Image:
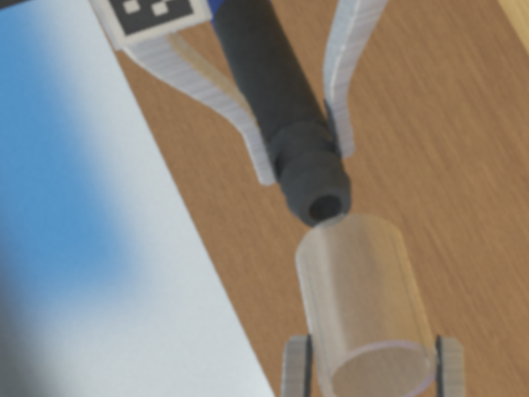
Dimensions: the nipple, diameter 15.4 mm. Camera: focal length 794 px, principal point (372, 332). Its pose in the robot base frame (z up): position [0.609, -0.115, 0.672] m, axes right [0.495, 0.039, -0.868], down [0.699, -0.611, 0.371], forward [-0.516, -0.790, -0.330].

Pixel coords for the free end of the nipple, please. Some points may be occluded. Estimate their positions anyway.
(325, 208)
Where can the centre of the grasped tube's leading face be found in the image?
(349, 251)
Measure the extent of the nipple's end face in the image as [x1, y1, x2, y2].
[299, 186, 351, 228]
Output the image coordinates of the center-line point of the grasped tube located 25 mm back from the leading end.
(378, 367)
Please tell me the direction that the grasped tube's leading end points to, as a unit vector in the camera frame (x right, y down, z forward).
[-0.20, -0.79, 0.58]
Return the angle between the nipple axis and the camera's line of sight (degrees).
46°
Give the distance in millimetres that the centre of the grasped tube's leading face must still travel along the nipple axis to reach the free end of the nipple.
31 mm
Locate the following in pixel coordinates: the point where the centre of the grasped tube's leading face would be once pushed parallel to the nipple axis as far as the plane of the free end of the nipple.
(301, 141)
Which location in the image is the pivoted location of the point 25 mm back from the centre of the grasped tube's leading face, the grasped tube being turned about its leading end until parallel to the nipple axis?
(398, 362)
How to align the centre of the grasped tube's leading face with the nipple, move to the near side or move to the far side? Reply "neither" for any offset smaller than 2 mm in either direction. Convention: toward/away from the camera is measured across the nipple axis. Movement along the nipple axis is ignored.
far side
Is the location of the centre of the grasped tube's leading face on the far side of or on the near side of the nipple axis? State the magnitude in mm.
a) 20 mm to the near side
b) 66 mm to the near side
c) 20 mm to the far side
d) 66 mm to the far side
a
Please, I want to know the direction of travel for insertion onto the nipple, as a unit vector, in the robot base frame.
[-0.98, 0.00, -0.19]
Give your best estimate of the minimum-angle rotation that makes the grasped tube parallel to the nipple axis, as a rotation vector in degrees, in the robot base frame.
[0, 7, 1]
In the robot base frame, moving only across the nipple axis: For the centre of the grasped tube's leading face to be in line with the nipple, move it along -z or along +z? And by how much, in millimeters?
-z, 5 mm
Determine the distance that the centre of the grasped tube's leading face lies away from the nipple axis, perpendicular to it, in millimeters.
20 mm
